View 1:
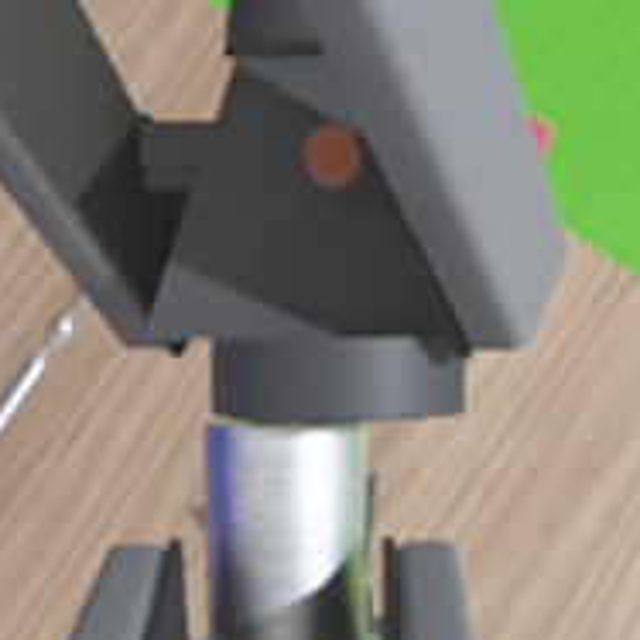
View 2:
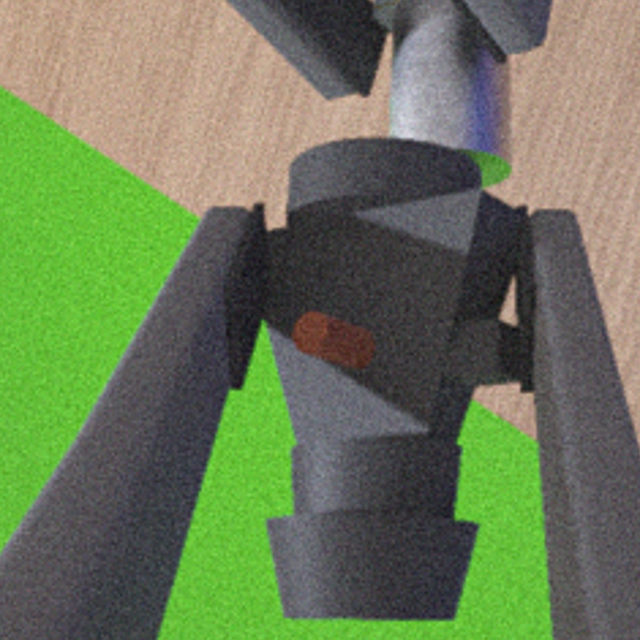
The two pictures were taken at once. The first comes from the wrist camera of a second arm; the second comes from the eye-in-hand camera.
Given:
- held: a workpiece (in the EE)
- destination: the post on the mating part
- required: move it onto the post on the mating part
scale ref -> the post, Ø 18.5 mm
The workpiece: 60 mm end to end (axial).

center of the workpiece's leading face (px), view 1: (338, 413)
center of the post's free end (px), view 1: (283, 421)
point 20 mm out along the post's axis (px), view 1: (281, 246)
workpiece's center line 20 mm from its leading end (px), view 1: (336, 230)
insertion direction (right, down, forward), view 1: [0.01, 1.00, 0.05]
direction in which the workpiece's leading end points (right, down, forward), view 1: [0.01, 1.00, 0.05]
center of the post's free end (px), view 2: (449, 170)
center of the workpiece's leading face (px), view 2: (386, 172)
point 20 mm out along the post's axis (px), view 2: (447, 302)
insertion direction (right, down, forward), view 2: [0.02, -0.91, 0.41]
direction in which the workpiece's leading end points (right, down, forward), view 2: [0.02, -0.91, 0.41]
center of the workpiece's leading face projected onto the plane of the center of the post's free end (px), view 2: (386, 163)
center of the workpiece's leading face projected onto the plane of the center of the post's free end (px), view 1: (338, 425)

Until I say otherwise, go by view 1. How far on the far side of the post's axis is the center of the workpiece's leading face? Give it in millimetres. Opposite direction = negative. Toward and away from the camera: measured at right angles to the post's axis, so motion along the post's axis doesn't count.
-7

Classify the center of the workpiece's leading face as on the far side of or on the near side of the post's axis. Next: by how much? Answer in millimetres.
7 mm to the near side

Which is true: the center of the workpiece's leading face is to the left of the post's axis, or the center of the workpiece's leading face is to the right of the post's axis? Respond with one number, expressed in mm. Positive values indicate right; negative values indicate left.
6

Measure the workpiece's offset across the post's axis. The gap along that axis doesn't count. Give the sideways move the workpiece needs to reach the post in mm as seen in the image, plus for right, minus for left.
-6 mm
